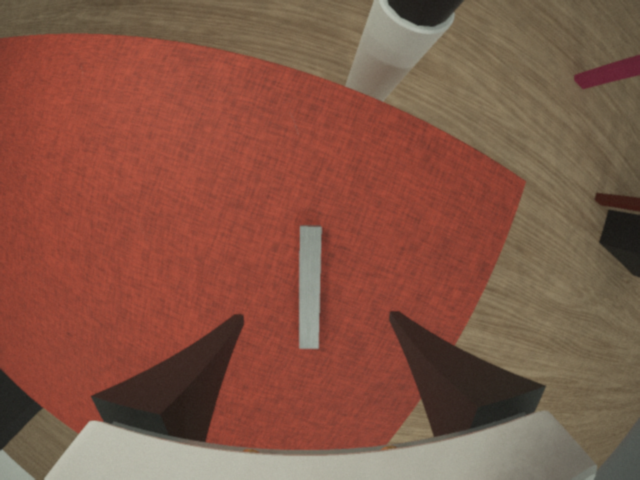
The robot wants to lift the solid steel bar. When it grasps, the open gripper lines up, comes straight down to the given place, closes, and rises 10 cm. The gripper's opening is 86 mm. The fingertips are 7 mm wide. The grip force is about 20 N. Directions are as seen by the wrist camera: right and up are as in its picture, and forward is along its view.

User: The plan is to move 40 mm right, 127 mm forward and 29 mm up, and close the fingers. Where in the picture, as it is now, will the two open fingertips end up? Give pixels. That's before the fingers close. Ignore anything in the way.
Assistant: [315, 257] and [398, 254]

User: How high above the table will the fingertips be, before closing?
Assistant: 5 mm

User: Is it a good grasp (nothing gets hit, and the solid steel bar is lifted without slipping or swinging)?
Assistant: No.
